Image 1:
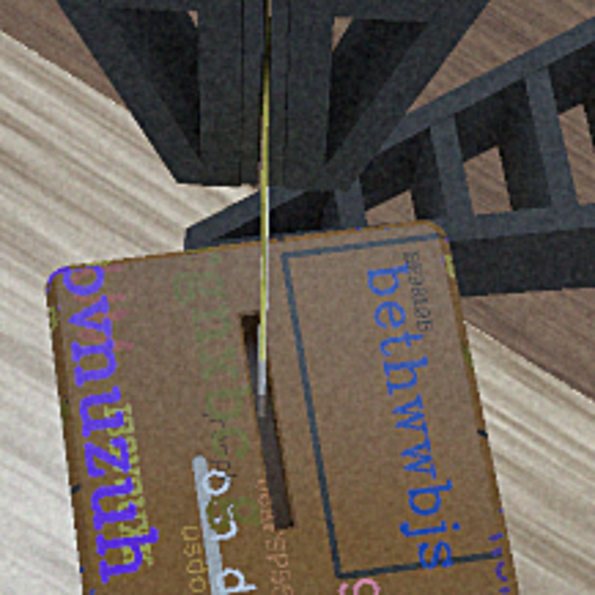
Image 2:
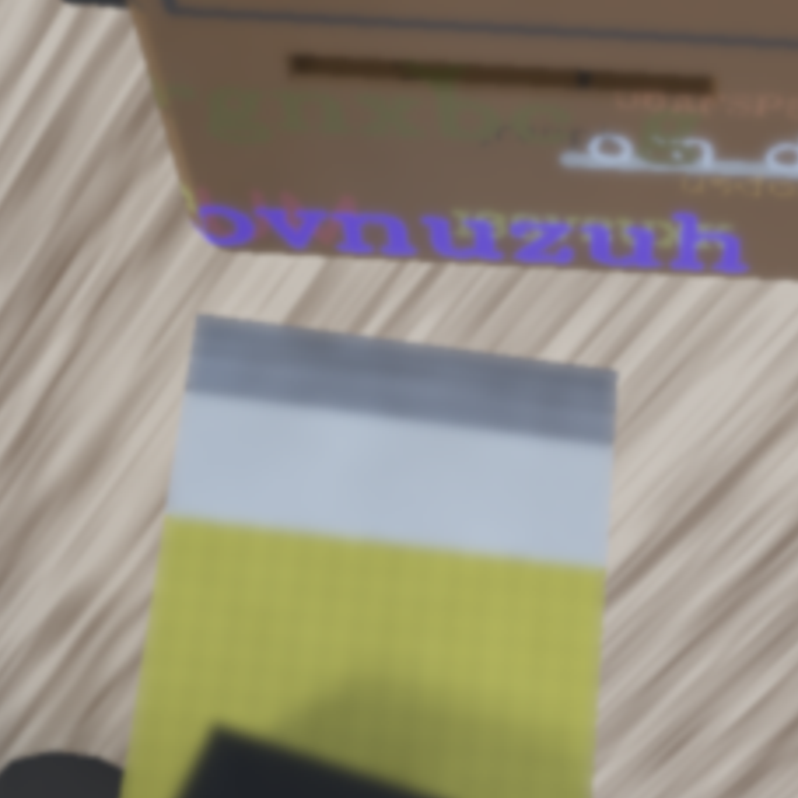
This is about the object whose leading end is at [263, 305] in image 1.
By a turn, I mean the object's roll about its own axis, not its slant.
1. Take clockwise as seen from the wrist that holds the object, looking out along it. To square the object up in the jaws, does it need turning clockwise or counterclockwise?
clockwise
